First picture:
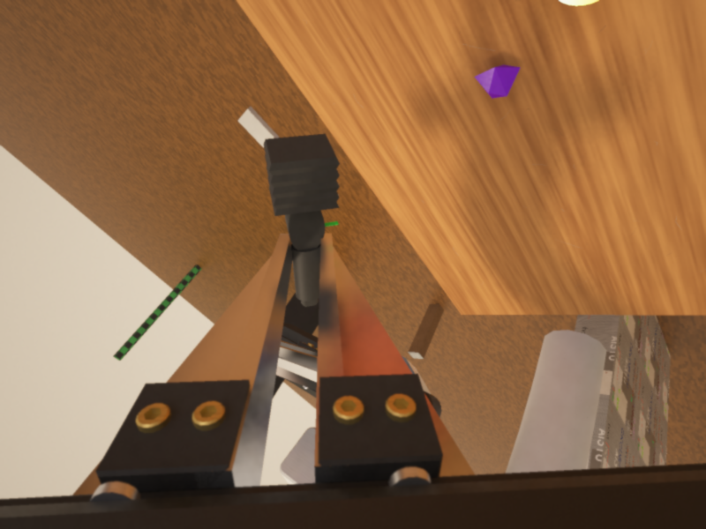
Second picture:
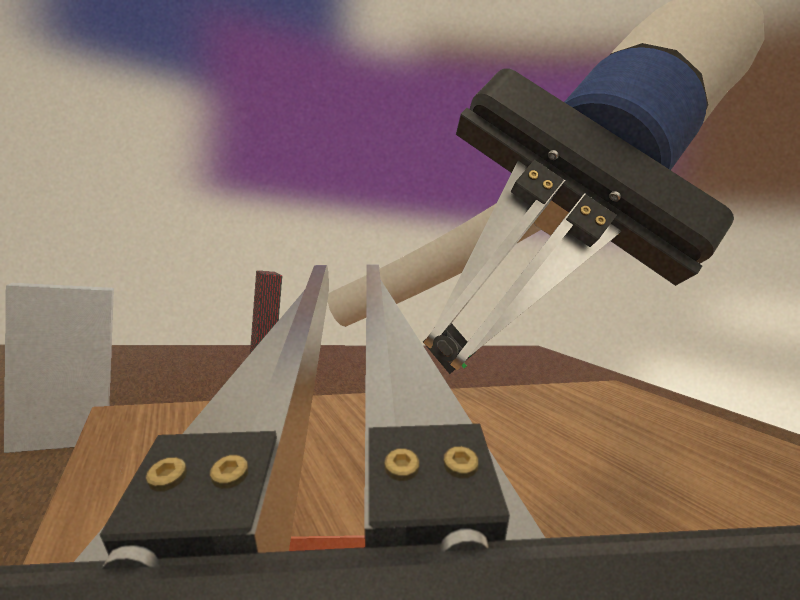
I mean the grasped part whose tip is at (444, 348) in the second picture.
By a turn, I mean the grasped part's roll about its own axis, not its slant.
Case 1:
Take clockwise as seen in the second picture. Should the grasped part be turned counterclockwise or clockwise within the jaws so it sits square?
Counterclockwise
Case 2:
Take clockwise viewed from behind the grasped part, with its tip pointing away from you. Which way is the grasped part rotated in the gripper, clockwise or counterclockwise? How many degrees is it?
Counterclockwise, 12 degrees
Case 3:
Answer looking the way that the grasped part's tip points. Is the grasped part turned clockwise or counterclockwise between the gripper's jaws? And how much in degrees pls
Counterclockwise, 12 degrees
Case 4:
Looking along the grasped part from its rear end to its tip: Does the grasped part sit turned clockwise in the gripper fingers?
No
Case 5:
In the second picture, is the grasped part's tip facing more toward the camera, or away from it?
Toward
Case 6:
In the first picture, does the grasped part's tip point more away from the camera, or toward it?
Away
